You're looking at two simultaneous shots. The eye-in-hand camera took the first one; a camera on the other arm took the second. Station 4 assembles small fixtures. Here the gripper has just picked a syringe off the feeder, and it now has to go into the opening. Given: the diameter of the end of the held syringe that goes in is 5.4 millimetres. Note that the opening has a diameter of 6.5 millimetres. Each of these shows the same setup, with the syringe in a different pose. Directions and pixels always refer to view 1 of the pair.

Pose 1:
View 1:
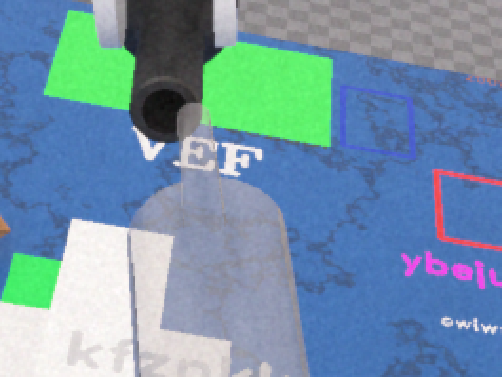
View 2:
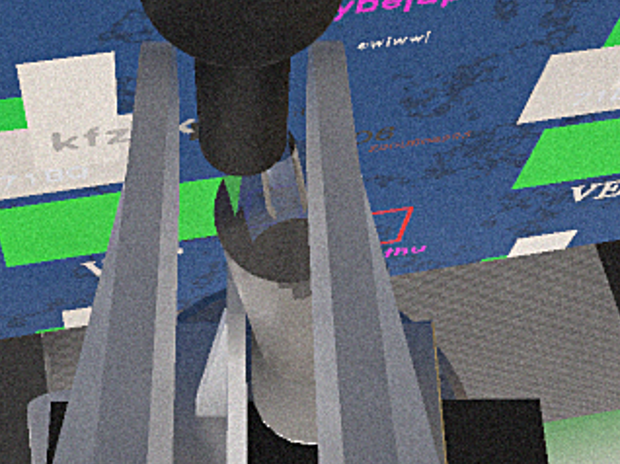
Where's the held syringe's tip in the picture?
(193, 116)
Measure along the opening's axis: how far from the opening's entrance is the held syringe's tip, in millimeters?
1 mm

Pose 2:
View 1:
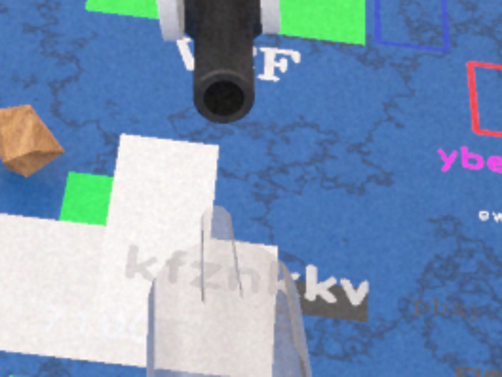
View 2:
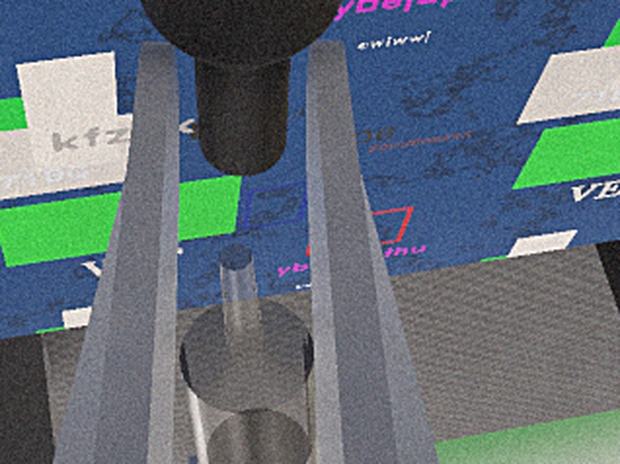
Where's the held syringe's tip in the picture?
(215, 219)
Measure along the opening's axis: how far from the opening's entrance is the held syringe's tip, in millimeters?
30 mm

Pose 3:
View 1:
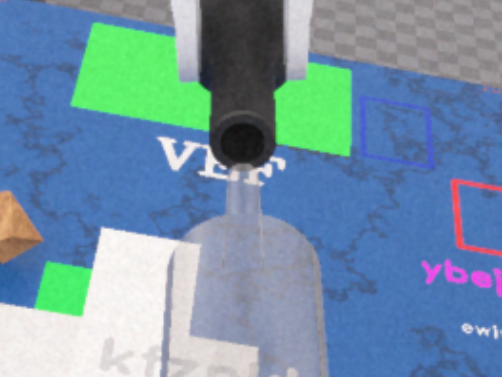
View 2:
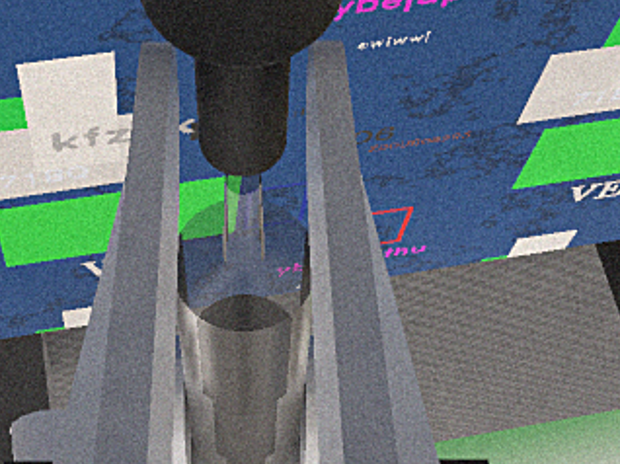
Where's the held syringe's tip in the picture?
(243, 177)
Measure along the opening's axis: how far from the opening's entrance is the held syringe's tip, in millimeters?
9 mm

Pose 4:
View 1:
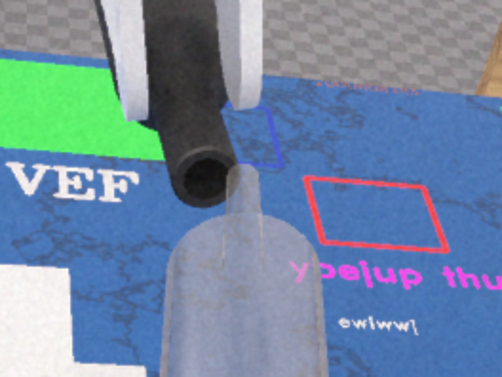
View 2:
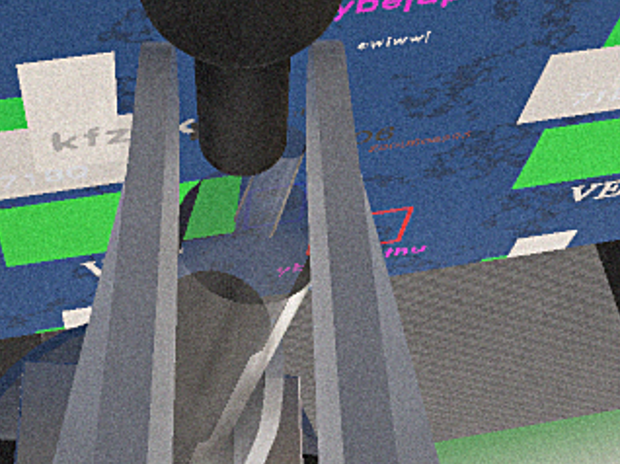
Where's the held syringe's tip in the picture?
(243, 177)
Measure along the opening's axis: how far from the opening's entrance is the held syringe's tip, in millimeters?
1 mm

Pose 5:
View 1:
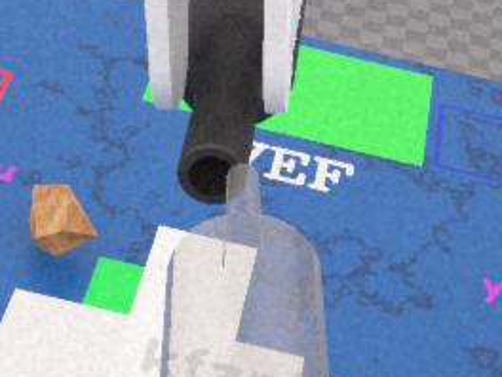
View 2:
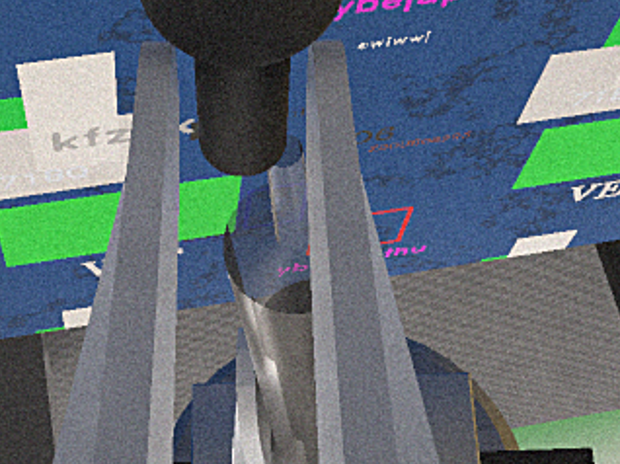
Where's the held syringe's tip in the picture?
(243, 177)
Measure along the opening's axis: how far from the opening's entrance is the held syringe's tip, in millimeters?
1 mm

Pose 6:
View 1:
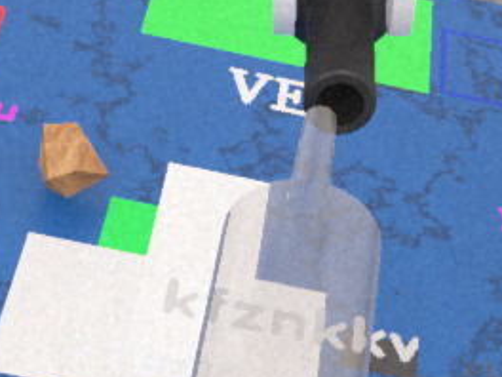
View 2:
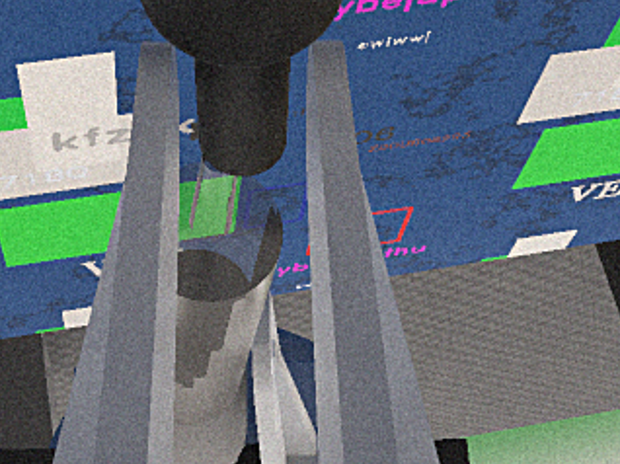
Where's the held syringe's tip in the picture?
(320, 119)
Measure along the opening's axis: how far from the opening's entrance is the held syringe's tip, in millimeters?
4 mm
